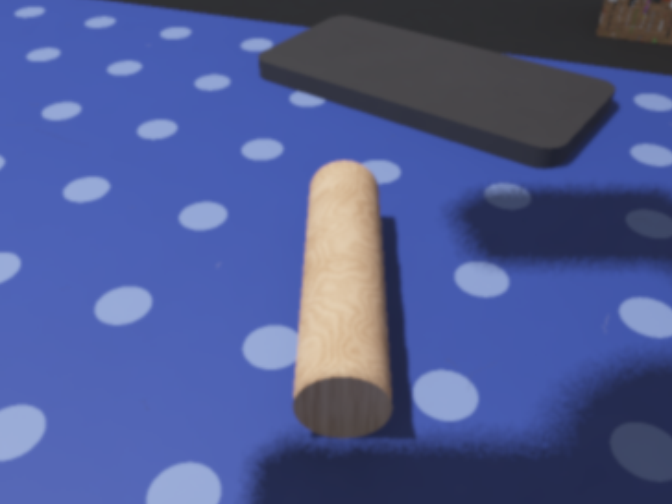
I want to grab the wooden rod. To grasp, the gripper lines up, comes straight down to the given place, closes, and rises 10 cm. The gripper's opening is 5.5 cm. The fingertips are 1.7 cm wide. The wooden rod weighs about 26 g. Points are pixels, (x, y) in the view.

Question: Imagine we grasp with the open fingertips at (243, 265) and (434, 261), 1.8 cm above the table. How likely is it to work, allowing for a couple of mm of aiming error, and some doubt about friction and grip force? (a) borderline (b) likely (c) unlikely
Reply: a
